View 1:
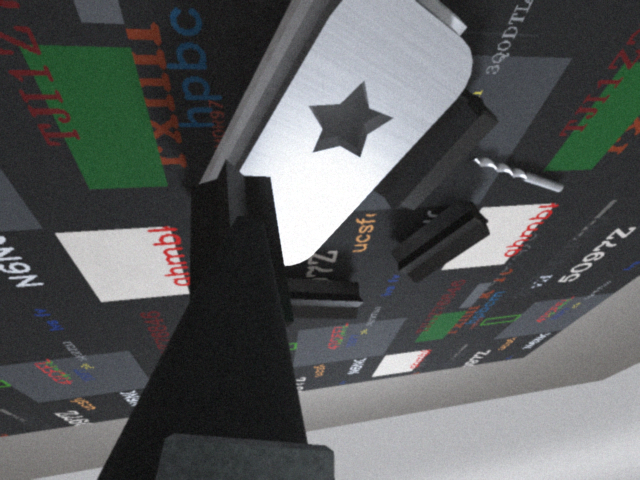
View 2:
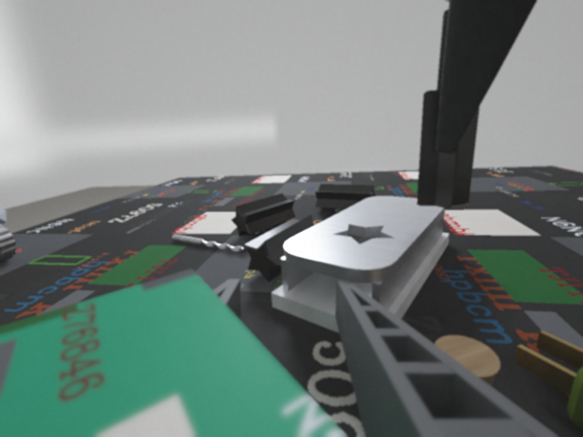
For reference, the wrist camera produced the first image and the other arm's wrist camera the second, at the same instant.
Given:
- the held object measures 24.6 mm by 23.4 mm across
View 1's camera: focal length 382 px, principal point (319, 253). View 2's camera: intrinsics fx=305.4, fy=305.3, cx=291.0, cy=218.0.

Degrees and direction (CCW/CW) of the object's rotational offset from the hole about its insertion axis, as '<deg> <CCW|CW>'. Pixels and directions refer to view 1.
15 CCW

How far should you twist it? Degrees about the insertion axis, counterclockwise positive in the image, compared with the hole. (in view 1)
-15

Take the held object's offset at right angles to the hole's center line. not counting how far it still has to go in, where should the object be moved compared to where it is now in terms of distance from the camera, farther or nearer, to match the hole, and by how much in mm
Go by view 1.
nearer, 7.6 mm

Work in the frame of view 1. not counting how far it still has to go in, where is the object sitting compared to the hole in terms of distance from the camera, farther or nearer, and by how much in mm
farther, 7.6 mm

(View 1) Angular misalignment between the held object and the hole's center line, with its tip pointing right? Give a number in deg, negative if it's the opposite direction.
0

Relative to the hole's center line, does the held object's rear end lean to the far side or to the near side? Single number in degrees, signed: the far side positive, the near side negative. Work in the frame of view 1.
0

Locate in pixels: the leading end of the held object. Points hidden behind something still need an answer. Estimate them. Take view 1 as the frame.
(233, 188)

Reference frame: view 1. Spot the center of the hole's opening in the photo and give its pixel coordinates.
(347, 125)

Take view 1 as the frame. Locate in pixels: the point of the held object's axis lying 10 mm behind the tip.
(235, 211)

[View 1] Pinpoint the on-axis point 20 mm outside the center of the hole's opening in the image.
(363, 166)

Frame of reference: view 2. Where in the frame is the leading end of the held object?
(439, 203)

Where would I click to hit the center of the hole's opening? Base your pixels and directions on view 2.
(363, 232)

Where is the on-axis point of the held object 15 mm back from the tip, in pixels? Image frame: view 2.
(441, 173)

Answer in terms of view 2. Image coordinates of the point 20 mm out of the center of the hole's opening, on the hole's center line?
(363, 192)

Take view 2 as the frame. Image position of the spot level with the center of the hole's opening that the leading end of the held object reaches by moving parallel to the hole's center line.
(437, 222)

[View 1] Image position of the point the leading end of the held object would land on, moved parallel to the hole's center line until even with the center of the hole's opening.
(232, 167)
